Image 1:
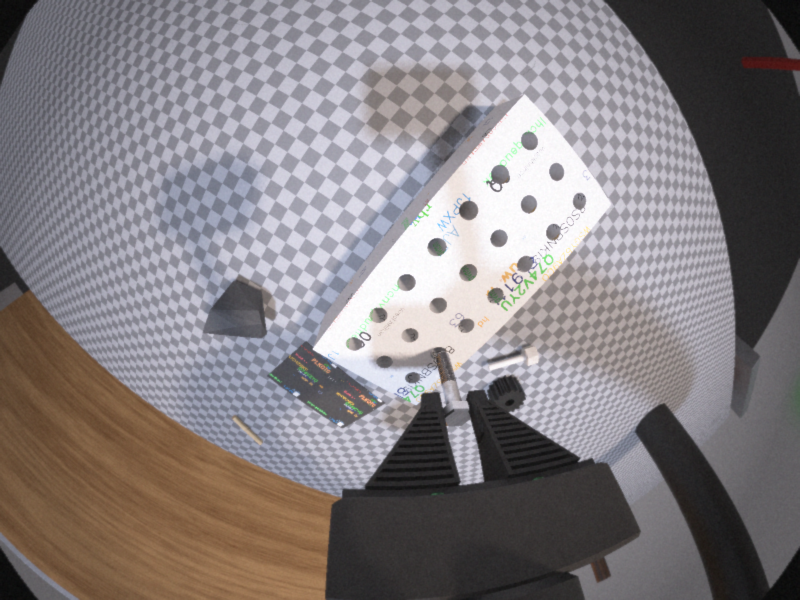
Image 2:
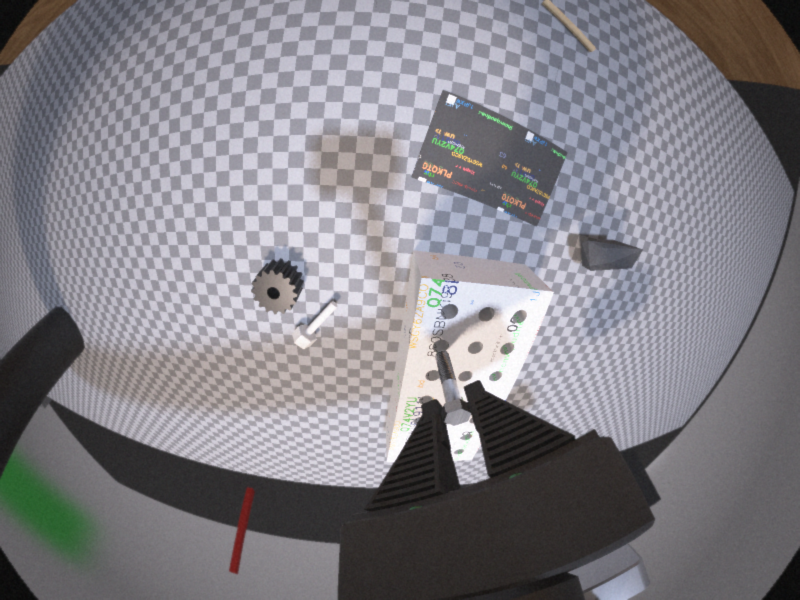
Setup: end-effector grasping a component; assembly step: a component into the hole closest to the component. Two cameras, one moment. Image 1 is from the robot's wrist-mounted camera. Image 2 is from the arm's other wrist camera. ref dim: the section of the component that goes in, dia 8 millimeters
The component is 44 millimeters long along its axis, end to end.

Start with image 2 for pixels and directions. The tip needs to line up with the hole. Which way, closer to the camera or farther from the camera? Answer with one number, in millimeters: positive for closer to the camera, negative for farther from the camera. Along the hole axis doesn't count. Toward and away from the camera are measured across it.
2.1

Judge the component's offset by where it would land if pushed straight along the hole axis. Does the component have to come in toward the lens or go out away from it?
in

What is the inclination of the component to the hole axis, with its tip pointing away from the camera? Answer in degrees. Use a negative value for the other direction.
1

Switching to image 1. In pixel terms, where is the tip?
(442, 356)

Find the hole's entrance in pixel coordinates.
(438, 353)

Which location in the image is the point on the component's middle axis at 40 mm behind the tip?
(456, 411)

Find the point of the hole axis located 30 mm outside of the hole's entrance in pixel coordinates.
(447, 389)

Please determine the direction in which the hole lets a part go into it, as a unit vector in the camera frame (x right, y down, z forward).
[-0.05, -0.45, 0.89]

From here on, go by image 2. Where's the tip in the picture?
(441, 355)

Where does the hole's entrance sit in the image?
(440, 346)

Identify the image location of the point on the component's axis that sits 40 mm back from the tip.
(455, 410)

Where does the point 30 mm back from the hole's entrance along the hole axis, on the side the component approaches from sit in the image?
(451, 384)

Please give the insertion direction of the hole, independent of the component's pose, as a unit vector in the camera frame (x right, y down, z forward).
[-0.06, -0.49, 0.87]

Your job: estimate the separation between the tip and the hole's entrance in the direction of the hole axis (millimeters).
5.4 mm

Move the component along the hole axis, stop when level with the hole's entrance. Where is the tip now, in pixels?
(440, 349)

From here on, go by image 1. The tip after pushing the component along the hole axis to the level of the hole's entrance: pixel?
(440, 350)

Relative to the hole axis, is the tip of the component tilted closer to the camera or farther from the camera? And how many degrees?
closer, 1°

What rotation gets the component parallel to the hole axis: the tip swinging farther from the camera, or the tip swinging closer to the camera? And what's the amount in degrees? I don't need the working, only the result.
farther, 1°
